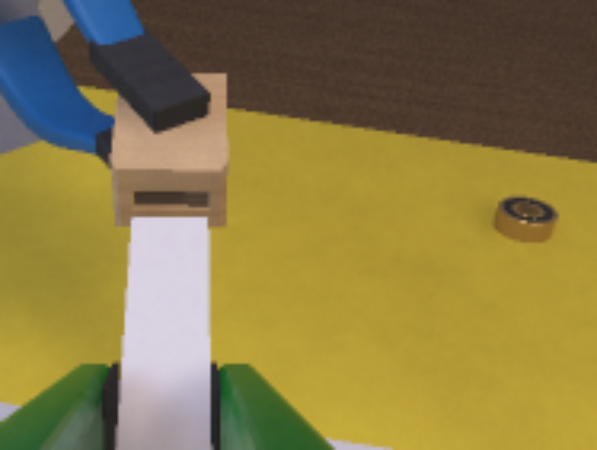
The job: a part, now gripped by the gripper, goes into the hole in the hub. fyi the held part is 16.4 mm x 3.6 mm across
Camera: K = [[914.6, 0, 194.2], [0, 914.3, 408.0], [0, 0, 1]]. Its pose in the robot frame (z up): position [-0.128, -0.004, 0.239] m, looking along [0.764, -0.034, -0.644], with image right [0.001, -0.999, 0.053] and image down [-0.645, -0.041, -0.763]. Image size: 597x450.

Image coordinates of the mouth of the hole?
[171, 200]

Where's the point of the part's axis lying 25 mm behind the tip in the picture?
[168, 302]

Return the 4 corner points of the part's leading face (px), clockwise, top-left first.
[131, 216], [208, 216], [207, 229], [132, 229]

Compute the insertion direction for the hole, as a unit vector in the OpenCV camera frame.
[0.01, -0.77, 0.64]

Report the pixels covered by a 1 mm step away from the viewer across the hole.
3.7

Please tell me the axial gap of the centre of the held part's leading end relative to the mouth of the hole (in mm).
7.8

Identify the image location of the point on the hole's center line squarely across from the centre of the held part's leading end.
[170, 222]

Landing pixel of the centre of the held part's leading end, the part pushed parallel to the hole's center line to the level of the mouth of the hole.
[171, 200]

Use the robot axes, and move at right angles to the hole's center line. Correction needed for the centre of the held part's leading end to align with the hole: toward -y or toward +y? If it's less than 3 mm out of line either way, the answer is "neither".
neither

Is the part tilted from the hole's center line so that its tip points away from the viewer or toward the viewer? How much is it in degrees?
0°

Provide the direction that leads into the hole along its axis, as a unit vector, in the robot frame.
[0.99, 0.00, 0.17]

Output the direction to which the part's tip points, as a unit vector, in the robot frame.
[0.99, 0.01, 0.17]

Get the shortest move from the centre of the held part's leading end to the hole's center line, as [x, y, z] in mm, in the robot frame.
[0.0, 0.0, 0.0]
